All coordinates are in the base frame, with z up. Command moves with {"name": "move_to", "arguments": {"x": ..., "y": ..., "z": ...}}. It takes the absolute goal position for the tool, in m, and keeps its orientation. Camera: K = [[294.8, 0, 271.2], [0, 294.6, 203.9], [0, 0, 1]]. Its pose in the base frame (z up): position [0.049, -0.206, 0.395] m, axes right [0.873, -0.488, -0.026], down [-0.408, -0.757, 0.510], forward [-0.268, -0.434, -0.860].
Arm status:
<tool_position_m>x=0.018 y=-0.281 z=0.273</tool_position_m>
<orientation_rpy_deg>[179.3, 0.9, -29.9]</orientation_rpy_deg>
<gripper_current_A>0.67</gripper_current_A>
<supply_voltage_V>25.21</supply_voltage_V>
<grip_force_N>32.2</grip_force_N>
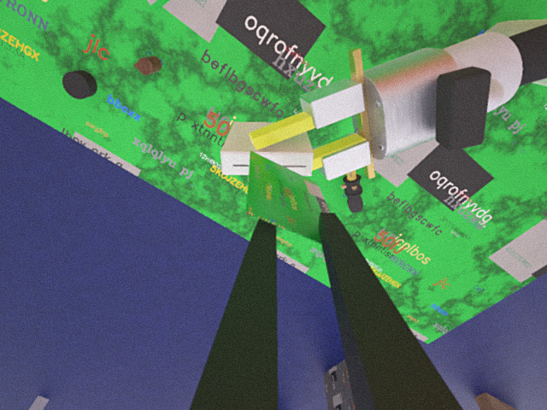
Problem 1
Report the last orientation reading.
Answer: [179.3, 0.9, -29.9]
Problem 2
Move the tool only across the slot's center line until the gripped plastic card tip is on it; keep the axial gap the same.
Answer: {"name": "move_to", "arguments": {"x": 0.007, "y": -0.278, "z": 0.273}}
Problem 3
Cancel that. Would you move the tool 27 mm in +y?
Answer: {"name": "move_to", "arguments": {"x": 0.018, "y": -0.254, "z": 0.273}}
